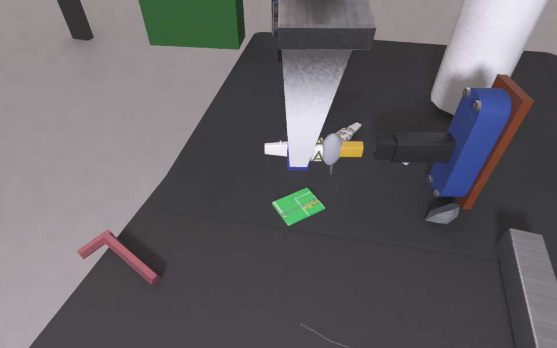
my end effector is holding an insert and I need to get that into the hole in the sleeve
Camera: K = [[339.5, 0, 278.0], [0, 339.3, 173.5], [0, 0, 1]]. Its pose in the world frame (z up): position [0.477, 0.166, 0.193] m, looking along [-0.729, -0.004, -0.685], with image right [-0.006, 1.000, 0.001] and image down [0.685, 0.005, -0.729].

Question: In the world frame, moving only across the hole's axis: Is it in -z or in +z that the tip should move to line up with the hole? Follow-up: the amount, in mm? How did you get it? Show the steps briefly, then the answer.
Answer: Move down in the image ≈ -1.6 mm, along [0.63, 0.00, -0.78]
Move away from the camera ≈ 59.8 mm, along [-0.78, 0.00, -0.63]
z: -1.6 × -0.78 + 59.8 × -0.63 = -36.4 mm
Answer: -z, 36.4 mm
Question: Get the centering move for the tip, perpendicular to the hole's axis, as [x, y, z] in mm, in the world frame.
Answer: [-47.5, 0.0, -36.3]
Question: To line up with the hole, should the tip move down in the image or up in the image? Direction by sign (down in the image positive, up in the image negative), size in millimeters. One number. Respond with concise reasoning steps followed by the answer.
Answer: Tip at x=362, y=150, hole at x=375, y=147
Gap along the axis ≈ 23.8 mm
Pushed straight in, it lands at x=407, y=150
Its miss has a component of 2.6 px down in the image
Scale that way ≈ 1.63 px/mm
Offset = 2.6 / 1.63 = 1.6 mm
Answer: -1.6
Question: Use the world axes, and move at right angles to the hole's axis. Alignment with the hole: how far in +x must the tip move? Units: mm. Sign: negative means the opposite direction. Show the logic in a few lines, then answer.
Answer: Move down in the image ≈ -1.6 mm, along [0.63, 0.00, -0.78]
Move away from the camera ≈ 59.8 mm, along [-0.78, 0.00, -0.63]
x: -1.6 × 0.63 + 59.8 × -0.78 = -47.7 mm
Answer: -47.7
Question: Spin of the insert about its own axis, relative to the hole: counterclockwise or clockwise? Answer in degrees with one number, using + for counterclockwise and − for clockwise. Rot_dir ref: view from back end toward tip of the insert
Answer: -3
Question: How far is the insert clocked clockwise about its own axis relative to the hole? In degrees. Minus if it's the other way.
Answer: 3
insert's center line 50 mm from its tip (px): x=267, y=148
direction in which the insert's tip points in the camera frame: [1.00, 0.02, -0.03]
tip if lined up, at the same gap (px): x=341, y=147
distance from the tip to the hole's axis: 59.8 mm
